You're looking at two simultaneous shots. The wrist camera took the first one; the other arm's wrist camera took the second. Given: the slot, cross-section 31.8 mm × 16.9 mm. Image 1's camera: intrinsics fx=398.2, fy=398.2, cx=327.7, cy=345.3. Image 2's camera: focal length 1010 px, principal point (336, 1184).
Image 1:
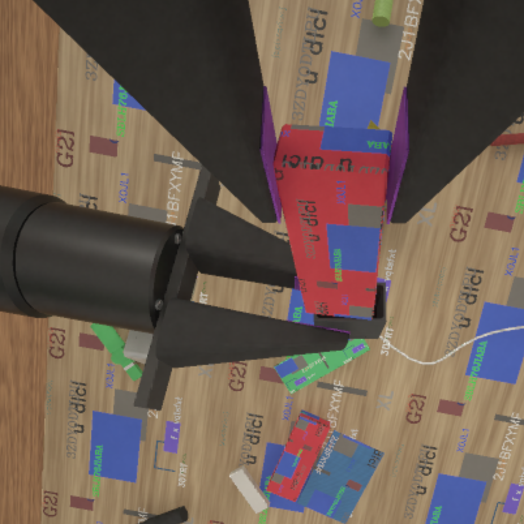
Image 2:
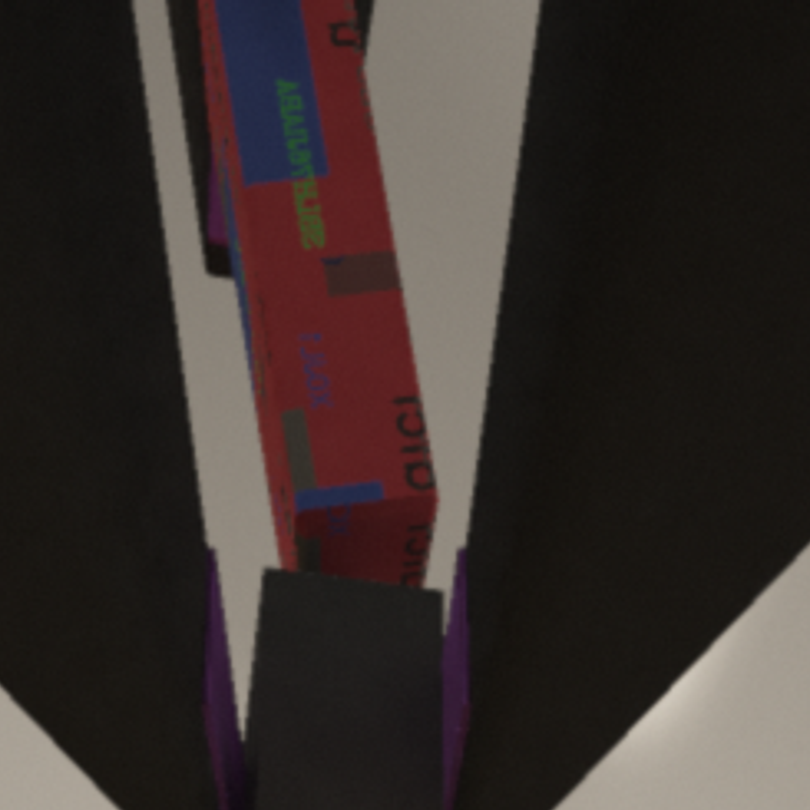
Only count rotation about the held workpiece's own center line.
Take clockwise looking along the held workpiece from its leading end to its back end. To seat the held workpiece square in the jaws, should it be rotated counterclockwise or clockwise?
clockwise

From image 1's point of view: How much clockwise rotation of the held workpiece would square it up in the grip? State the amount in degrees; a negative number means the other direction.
-8

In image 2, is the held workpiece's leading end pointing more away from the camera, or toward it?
toward

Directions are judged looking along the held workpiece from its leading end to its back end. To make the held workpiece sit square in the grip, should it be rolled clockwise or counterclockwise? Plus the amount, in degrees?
clockwise, 8°
